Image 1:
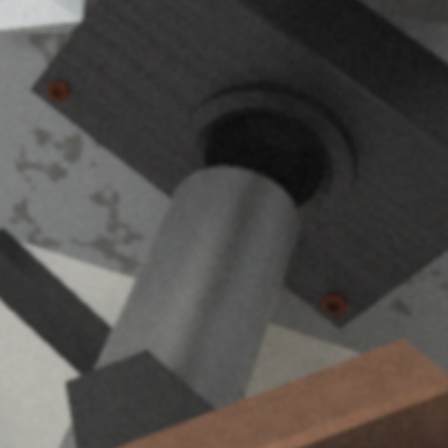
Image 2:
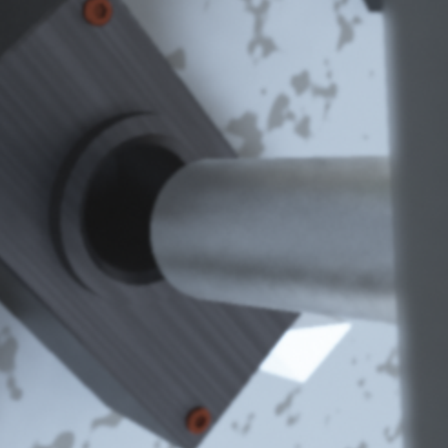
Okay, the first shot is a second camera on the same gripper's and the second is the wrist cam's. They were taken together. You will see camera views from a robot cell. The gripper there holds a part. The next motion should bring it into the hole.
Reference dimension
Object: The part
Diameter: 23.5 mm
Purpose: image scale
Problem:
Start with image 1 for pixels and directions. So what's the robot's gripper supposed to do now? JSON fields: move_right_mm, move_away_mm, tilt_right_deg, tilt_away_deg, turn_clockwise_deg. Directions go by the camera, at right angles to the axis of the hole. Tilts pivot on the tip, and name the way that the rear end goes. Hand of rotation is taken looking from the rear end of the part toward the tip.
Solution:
{"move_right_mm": 0.0, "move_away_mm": -0.1, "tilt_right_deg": -5, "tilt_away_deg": -7, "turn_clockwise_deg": 0}
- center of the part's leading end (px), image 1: (233, 216)
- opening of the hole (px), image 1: (259, 168)
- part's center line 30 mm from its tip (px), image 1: (192, 321)
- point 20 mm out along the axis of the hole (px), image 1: (233, 216)
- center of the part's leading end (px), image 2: (211, 228)
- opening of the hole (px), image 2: (148, 210)
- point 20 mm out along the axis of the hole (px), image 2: (212, 229)
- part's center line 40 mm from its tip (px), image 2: (371, 237)
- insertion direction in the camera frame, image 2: [-0.67, -0.13, 0.73]
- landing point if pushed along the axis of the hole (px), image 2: (148, 209)
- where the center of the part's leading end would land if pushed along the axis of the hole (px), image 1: (259, 168)
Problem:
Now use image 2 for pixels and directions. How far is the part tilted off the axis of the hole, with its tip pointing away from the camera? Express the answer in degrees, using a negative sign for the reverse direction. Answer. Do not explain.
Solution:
3.1
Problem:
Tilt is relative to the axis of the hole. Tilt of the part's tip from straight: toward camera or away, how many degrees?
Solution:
Away, 3.1°
